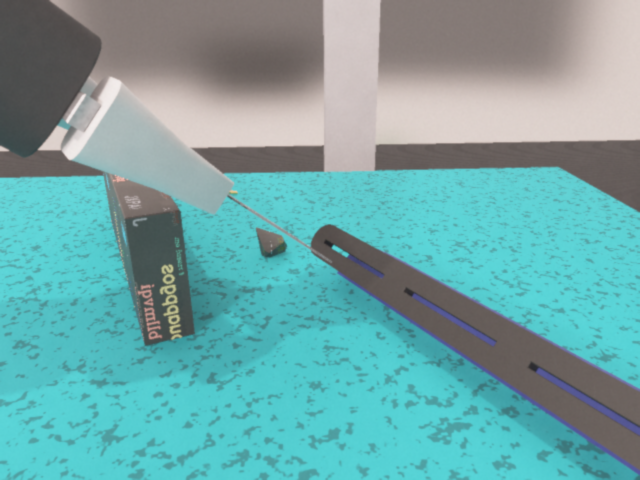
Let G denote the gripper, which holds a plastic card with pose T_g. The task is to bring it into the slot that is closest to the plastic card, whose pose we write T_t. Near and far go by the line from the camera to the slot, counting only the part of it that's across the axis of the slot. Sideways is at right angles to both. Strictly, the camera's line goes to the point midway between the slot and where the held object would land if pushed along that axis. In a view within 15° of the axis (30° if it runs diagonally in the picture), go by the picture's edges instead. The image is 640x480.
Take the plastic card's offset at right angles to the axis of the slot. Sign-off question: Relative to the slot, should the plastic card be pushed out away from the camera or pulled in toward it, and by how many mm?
In toward the camera, 1.5 mm

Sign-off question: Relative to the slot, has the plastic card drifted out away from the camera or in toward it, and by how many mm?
Out away from the camera, 1.5 mm

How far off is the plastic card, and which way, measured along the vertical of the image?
7.6 mm toward the bottom

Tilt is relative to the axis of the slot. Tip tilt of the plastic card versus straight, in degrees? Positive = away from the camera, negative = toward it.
-3.0°

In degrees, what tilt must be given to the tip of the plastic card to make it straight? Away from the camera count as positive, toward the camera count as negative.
+3.0°

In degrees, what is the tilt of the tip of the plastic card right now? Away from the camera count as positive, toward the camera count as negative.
-3.0°
